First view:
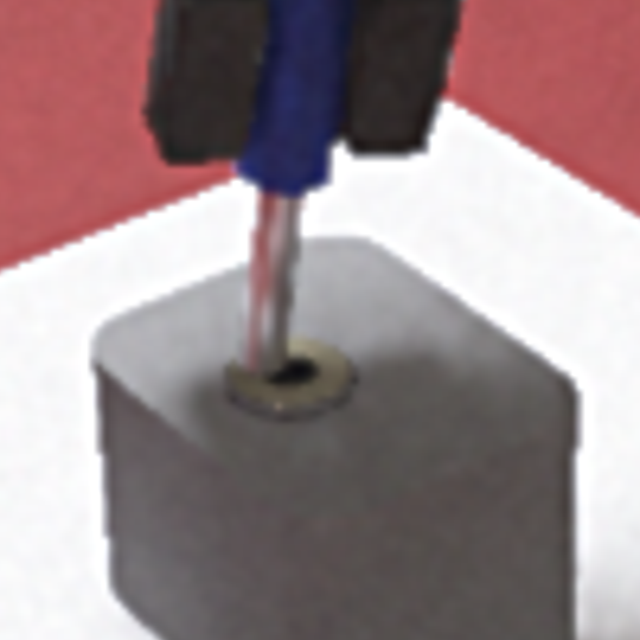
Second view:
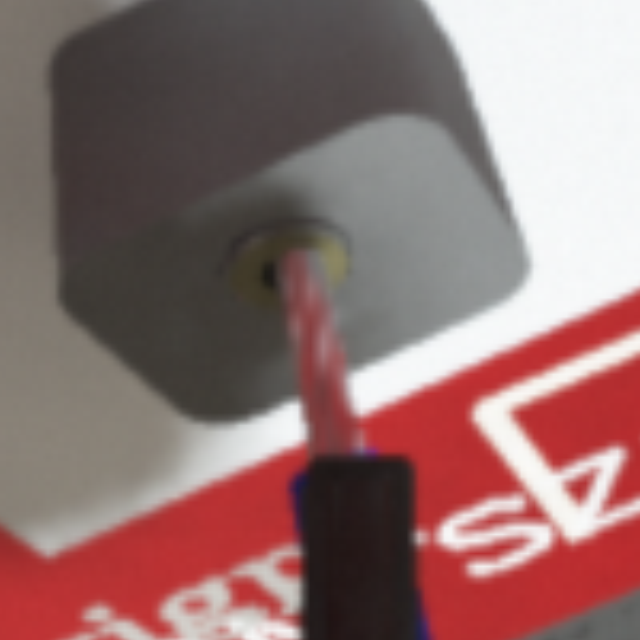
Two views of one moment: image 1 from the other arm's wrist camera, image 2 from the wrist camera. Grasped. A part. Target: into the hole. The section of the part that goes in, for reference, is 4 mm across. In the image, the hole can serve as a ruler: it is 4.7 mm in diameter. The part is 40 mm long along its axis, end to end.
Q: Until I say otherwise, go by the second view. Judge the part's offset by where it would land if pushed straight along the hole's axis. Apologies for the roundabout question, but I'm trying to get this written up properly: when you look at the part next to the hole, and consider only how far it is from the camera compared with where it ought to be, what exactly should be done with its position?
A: Move it farther from the camera
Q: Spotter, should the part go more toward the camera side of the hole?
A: No
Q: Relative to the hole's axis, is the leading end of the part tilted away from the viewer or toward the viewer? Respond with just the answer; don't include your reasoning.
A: Toward
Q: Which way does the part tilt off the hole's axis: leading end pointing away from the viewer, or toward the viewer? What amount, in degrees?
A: Toward, 7.8°
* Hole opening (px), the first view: [289, 370]
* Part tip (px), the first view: [260, 366]
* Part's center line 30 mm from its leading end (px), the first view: [300, 35]
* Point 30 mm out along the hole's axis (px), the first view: [277, 45]
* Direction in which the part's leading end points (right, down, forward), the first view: [0.00, 0.85, 0.53]
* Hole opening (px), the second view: [289, 271]
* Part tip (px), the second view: [298, 256]
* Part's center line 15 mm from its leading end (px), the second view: [333, 436]
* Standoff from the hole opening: 0 mm
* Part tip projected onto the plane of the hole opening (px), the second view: [297, 253]
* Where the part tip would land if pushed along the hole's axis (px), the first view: [260, 369]
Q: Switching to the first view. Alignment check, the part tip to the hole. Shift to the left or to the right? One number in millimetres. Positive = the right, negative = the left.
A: 2
